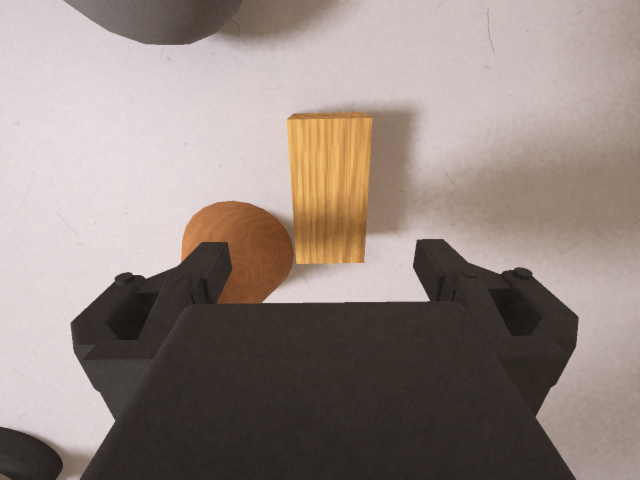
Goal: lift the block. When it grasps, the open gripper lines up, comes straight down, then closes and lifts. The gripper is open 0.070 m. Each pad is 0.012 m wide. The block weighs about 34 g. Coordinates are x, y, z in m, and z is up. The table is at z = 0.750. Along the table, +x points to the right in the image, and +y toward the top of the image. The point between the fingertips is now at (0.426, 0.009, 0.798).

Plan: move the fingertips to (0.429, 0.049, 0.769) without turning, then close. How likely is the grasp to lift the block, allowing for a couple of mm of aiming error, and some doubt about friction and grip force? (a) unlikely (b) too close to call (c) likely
c

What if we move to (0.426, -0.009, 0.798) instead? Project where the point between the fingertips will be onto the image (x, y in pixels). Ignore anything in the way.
(322, 293)

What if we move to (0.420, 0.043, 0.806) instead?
(301, 173)

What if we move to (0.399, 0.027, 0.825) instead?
(223, 248)

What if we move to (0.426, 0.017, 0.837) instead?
(323, 306)

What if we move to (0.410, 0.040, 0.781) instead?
(278, 164)
